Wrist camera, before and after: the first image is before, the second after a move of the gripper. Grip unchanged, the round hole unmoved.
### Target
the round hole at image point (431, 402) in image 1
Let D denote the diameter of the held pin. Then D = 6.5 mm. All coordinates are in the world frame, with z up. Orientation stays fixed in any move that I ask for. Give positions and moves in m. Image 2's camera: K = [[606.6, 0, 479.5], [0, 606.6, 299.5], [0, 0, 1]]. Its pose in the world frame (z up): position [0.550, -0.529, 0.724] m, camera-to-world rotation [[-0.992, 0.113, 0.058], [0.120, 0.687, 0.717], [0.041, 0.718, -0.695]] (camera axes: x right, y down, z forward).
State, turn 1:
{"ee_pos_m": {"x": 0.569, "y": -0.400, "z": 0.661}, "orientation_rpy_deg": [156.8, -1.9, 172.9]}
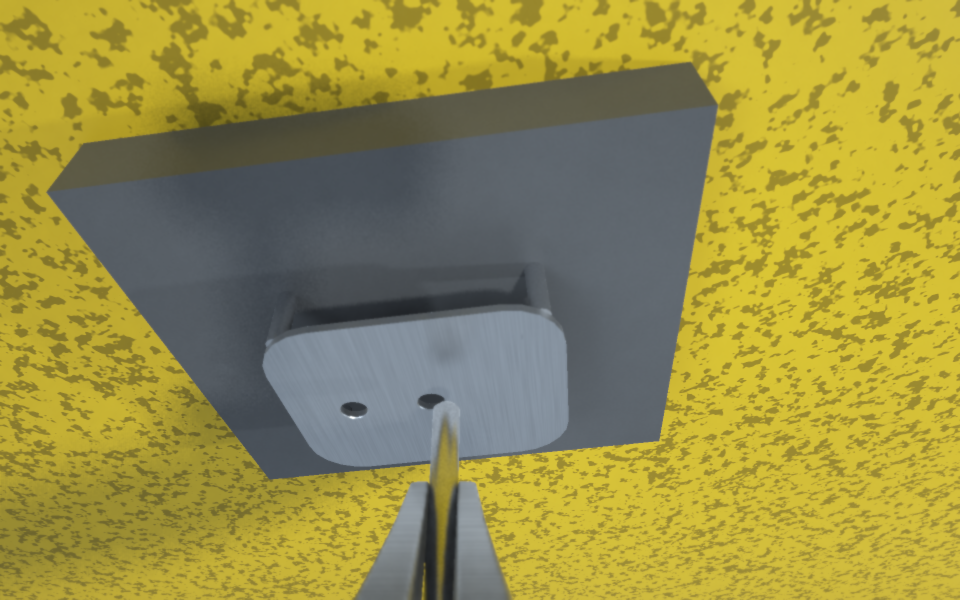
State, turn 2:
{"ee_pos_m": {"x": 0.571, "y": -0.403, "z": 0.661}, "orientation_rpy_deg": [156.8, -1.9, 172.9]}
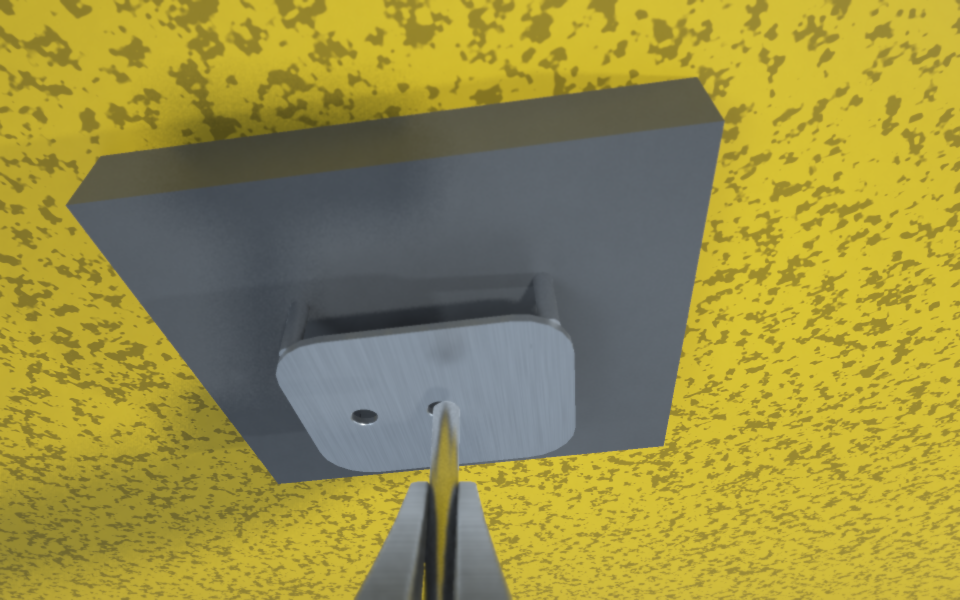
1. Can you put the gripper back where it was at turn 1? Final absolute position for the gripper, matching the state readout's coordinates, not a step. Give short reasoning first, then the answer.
Now at {"x": 0.571, "y": -0.403, "z": 0.661}
Move by {"x": -0.002, "y": 0.003, "z": 0.000}
x: 0.571 - 0.002 = 0.569
y: -0.403 + 0.003 = -0.400
z: 0.661 + 0.000 = 0.661
Answer: {"x": 0.569, "y": -0.400, "z": 0.661}

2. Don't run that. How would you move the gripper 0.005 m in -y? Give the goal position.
{"x": 0.571, "y": -0.408, "z": 0.661}
